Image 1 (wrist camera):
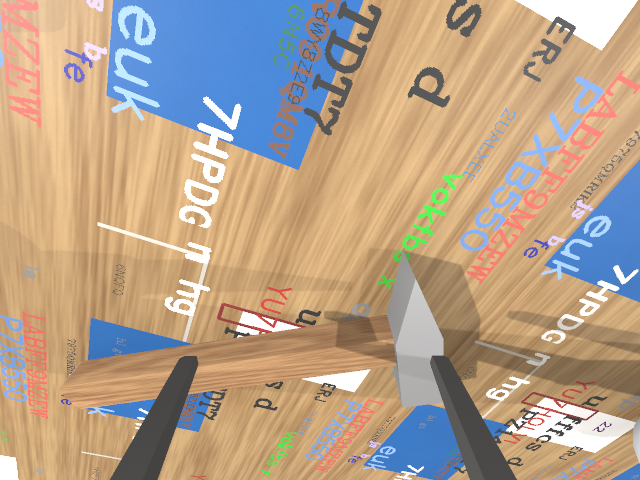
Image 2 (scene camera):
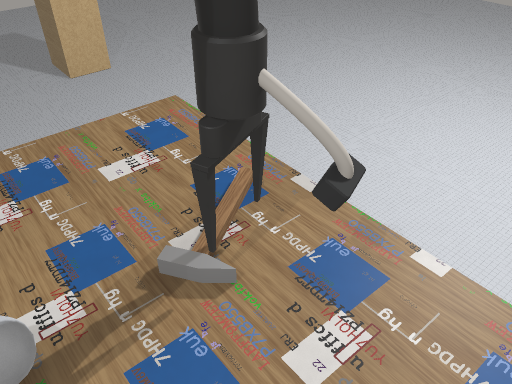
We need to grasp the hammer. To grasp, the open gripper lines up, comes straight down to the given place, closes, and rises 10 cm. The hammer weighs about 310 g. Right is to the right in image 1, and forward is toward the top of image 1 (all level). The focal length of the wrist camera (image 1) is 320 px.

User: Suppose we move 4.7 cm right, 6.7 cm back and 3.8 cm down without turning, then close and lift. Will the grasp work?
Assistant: No.

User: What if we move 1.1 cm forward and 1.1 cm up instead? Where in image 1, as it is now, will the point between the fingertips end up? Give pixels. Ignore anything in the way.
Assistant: [314, 363]

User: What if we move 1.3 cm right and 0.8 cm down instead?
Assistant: [347, 342]

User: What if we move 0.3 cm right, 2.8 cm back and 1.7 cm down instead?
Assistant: [321, 369]

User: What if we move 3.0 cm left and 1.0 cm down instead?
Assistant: [243, 341]

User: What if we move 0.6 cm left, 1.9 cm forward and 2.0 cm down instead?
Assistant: [299, 288]

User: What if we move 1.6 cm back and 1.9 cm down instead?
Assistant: [315, 349]
